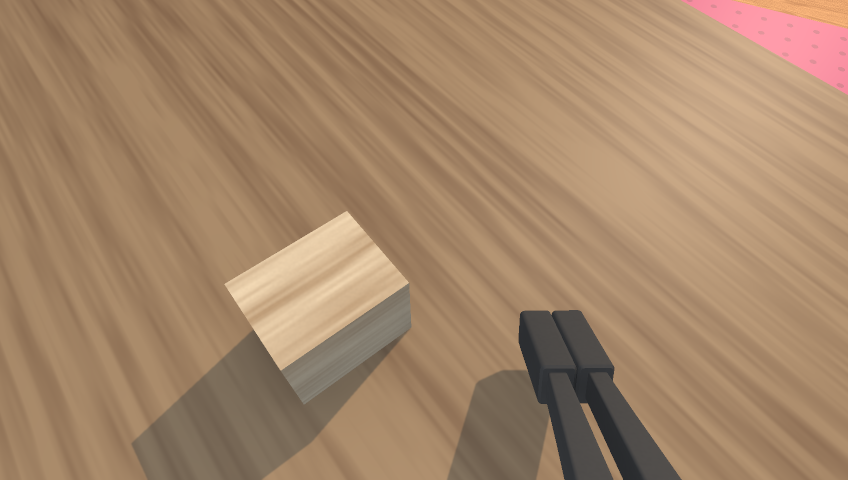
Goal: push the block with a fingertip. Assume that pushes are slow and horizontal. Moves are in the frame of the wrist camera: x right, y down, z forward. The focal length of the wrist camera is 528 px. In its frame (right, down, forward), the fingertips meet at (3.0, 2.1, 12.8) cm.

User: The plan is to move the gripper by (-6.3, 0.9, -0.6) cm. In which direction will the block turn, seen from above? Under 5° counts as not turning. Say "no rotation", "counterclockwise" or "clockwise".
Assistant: clockwise
